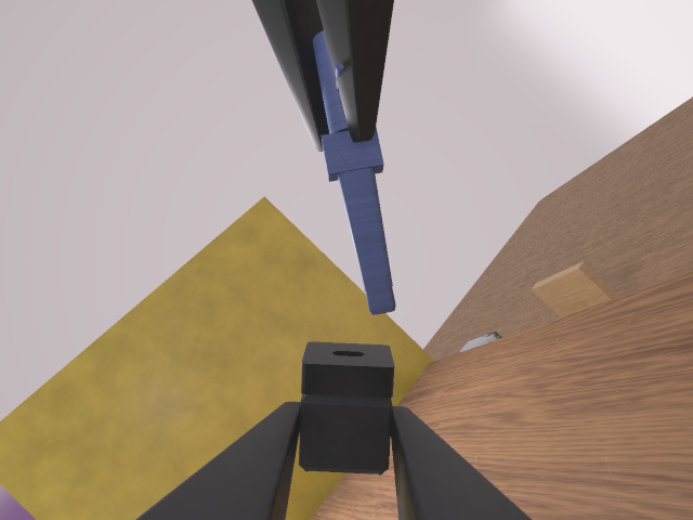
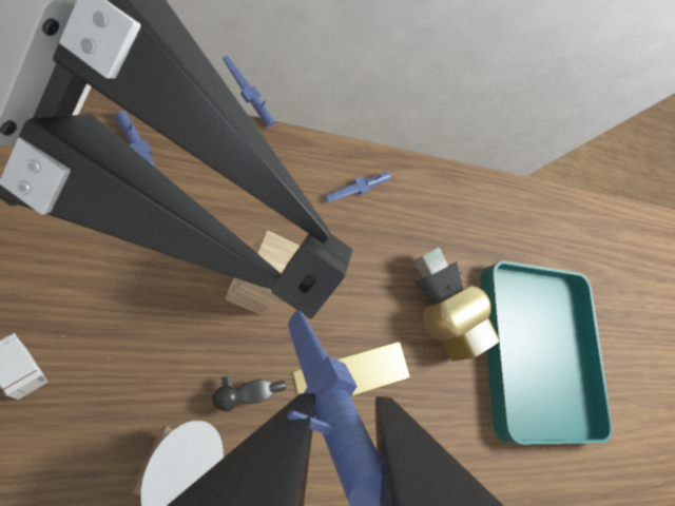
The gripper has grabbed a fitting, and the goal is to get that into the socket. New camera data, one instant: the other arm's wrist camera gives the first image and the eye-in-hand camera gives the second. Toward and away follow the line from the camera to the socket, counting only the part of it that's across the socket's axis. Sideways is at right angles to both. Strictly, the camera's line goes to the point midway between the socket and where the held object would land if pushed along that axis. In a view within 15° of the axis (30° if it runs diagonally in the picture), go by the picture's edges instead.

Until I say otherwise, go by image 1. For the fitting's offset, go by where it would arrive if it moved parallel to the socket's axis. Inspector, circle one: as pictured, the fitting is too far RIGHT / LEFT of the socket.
Right
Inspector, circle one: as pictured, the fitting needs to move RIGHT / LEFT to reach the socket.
Left
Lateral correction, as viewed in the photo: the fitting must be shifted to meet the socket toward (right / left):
Left
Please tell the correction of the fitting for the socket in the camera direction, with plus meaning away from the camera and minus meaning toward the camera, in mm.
-3 mm
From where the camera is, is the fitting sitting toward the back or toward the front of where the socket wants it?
back
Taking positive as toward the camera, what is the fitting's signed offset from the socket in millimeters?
-3 mm
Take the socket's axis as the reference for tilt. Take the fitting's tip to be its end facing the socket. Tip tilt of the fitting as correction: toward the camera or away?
As correction, the tip should be tilted 19.2° away from the camera.
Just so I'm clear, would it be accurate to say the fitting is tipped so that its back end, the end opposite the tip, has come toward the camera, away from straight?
No
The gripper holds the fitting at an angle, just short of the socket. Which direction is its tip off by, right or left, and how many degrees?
Right, 13.5 degrees
